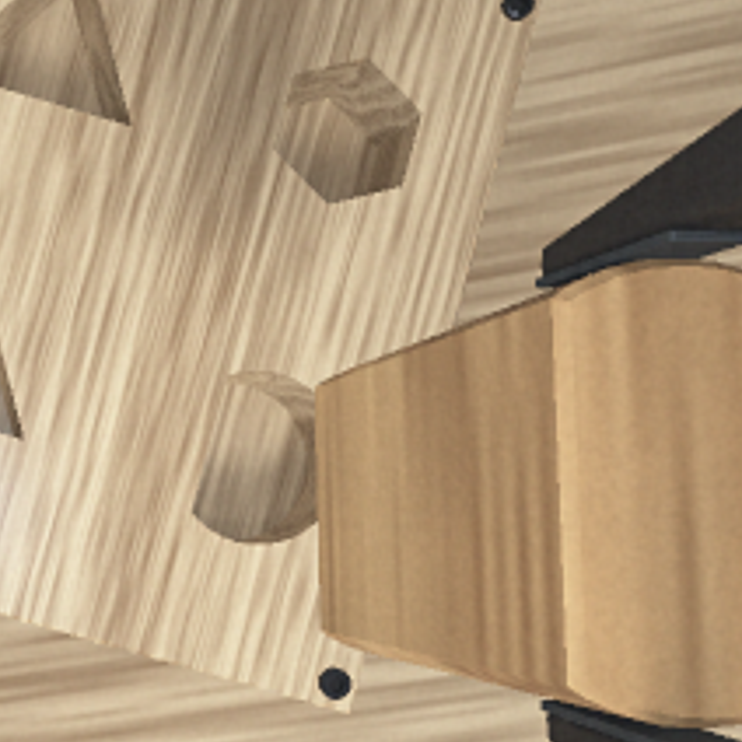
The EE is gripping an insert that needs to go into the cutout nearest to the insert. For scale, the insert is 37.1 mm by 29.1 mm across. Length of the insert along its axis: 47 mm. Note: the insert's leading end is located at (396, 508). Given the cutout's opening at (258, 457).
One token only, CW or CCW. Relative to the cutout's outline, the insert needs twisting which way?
CW
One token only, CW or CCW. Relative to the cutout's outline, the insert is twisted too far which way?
CCW
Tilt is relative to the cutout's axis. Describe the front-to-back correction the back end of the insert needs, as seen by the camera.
Leaning toward the camera
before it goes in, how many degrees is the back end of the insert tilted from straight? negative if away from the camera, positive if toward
-2°
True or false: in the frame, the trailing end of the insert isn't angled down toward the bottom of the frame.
True
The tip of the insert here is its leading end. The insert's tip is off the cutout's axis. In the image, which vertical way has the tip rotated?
Down
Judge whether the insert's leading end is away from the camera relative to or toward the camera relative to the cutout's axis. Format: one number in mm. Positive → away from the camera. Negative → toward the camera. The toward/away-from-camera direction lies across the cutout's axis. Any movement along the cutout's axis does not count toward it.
-12.8
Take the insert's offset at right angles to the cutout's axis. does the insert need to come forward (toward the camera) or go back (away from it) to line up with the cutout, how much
back, 12.8 mm
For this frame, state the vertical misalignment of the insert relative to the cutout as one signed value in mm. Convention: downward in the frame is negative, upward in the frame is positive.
-9.9 mm
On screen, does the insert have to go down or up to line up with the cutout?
Up
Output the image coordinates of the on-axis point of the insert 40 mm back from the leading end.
(634, 493)
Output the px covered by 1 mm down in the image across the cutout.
4.6
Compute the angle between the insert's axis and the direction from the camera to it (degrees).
27 degrees
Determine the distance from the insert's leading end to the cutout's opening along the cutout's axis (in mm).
87.4 mm
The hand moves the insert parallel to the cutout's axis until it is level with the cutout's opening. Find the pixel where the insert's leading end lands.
(203, 507)
